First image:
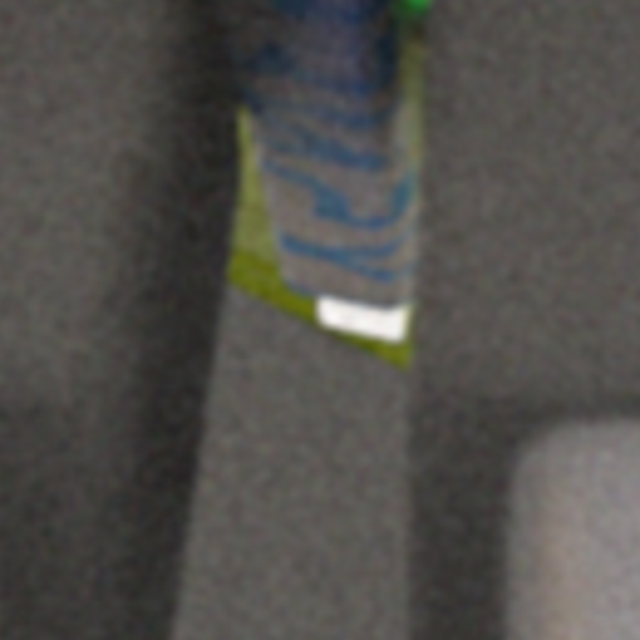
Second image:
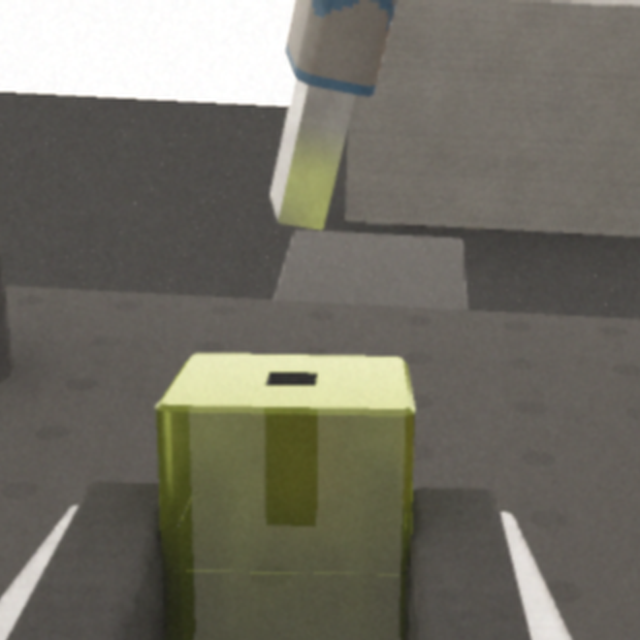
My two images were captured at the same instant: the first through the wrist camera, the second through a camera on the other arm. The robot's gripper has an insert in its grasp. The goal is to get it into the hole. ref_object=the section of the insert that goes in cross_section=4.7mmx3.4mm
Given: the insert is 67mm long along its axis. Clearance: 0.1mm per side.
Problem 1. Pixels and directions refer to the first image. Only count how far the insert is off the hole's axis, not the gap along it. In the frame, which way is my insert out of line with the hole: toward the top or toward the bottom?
bottom
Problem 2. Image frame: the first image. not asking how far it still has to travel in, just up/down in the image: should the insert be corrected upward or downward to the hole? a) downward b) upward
b
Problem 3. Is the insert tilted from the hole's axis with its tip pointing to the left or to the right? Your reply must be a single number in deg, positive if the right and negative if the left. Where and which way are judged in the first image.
4.4
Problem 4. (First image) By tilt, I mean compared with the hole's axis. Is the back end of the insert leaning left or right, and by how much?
Left, 4.4°
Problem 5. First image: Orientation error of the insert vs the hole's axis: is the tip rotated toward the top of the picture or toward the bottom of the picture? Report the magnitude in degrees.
21.0° down
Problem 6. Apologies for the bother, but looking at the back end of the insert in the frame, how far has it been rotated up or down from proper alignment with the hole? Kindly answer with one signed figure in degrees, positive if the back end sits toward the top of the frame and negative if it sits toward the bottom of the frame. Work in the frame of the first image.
+21.0°
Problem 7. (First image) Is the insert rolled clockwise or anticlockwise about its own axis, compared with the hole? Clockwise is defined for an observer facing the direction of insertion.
anticlockwise
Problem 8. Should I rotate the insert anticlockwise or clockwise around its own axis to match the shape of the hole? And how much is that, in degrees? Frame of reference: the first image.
12.8° clockwise
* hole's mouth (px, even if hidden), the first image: (414, 155)
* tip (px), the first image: (374, 280)
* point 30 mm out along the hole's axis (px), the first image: (462, 201)
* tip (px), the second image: (295, 213)
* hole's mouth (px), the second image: (292, 378)
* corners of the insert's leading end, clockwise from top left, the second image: (269, 196), (313, 204), (322, 230), (277, 223)
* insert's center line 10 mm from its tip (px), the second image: (326, 80)
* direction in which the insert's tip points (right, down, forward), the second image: [-0.25, 0.77, 0.58]
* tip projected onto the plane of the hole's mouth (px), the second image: (295, 364)
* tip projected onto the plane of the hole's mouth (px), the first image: (363, 256)
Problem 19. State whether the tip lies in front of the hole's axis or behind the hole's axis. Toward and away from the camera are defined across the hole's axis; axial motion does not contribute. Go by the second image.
behind
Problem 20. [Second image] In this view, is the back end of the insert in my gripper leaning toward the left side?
No
